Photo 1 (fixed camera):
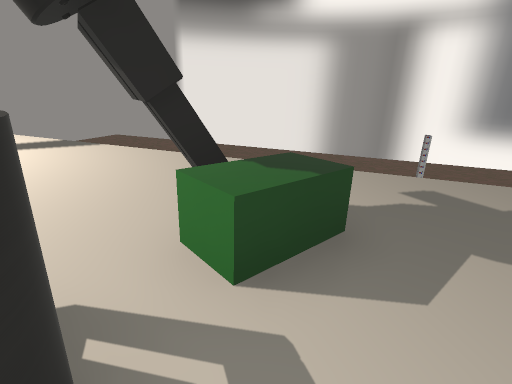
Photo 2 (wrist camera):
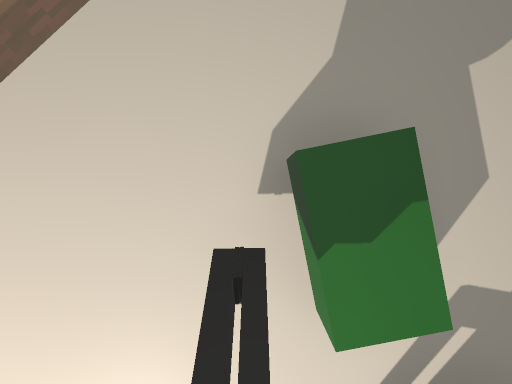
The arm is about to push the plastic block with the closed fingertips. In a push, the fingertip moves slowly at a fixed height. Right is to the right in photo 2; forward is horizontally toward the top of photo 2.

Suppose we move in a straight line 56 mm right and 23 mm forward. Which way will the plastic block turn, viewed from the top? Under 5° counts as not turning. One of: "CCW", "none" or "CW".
CW

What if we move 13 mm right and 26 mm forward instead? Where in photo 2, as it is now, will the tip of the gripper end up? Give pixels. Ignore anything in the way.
[266, 208]

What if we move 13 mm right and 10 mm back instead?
[265, 280]

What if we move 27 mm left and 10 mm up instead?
[182, 266]

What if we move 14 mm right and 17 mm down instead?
[266, 252]

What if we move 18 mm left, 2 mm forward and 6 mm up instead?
[202, 258]

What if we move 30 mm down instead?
[243, 247]
